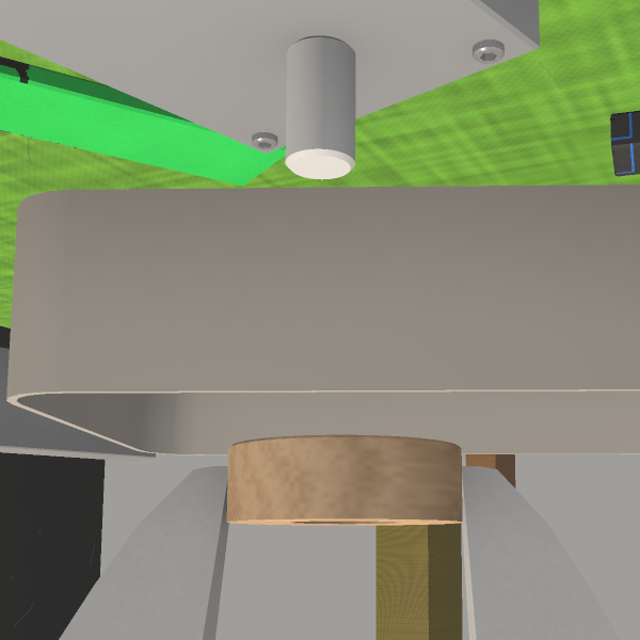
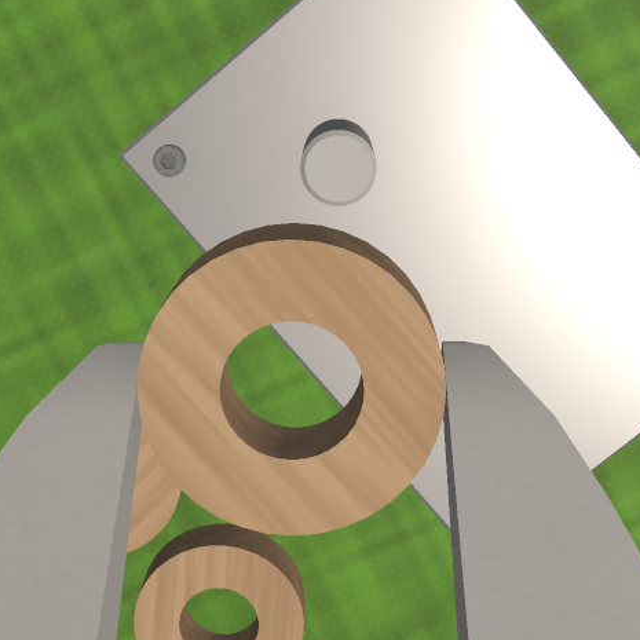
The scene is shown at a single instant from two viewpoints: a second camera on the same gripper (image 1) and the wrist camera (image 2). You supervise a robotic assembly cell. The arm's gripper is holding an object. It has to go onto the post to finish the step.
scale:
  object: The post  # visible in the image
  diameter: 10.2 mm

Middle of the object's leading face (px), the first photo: [345, 448]
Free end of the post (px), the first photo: [320, 167]
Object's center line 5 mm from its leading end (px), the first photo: [345, 488]
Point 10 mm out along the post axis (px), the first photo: [319, 233]
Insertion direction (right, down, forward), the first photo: [0.00, -0.99, 0.15]
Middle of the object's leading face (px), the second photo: [295, 363]
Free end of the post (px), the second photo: [338, 168]
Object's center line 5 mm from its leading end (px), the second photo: [293, 378]
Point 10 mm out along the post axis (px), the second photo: [338, 178]
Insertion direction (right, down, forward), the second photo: [0.00, -0.20, 0.98]
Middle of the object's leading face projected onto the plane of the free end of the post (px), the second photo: [305, 274]
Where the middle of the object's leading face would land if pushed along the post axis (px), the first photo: [347, 124]

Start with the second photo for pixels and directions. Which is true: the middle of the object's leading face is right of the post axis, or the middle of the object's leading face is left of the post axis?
Left

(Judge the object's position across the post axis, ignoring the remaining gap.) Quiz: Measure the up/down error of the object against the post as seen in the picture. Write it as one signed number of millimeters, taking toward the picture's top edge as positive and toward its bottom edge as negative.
-14.3 mm

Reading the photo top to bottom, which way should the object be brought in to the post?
Toward the top

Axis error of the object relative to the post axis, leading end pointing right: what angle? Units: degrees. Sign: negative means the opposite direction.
0

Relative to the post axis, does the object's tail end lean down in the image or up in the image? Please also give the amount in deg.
0°

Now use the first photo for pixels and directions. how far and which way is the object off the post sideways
3.7 mm right

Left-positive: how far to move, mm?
3.7 mm
